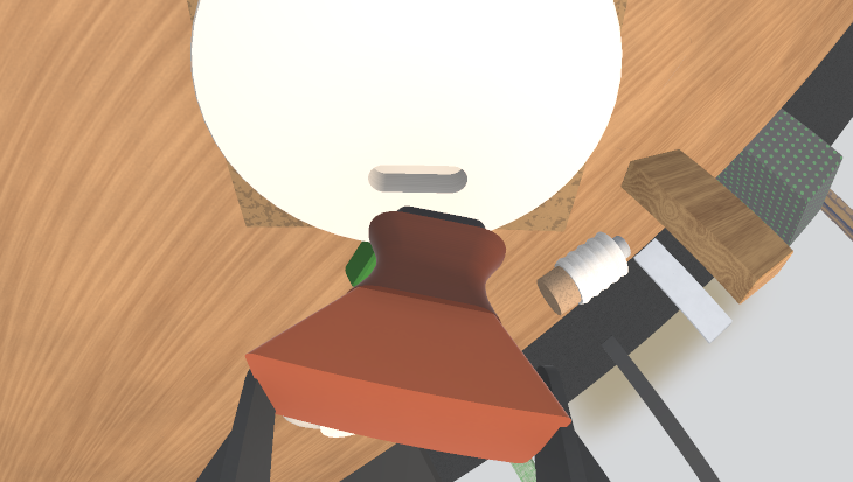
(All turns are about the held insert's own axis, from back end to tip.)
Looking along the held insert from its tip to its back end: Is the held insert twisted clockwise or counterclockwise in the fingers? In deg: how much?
Counterclockwise, 5 deg

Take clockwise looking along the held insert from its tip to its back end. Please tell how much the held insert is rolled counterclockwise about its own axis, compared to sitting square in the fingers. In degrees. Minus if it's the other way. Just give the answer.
5
